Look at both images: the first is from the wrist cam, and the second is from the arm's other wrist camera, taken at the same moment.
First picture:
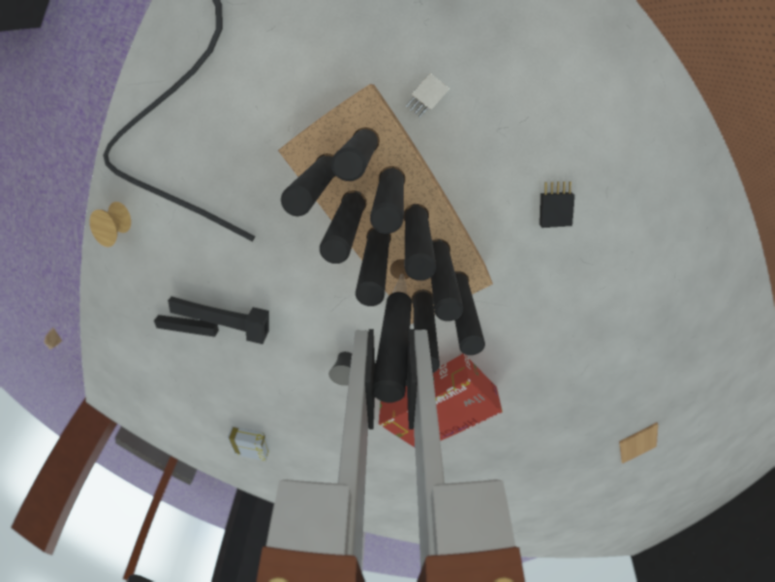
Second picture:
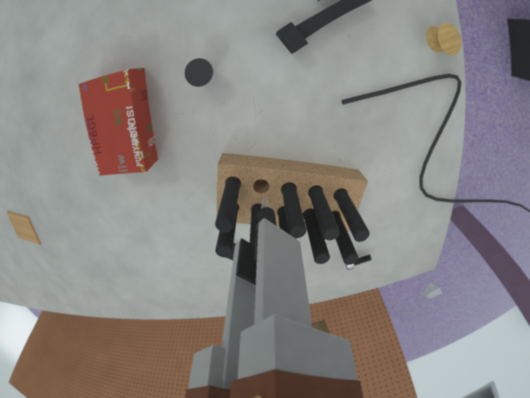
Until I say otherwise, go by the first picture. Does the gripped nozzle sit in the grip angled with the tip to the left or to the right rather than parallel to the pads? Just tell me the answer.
right
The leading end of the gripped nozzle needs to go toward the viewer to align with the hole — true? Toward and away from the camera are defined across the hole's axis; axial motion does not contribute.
no
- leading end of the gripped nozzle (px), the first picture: (402,275)
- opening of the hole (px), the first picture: (401,269)
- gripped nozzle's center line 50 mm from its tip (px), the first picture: (393,350)
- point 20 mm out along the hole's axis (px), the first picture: (401,292)
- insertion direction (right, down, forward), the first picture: [0.04, -0.55, 0.84]
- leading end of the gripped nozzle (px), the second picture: (264,197)
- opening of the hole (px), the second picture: (261,186)
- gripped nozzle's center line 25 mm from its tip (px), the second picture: (266,217)
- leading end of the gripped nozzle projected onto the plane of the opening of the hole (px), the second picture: (264,189)
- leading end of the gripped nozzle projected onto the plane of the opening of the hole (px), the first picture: (402,263)
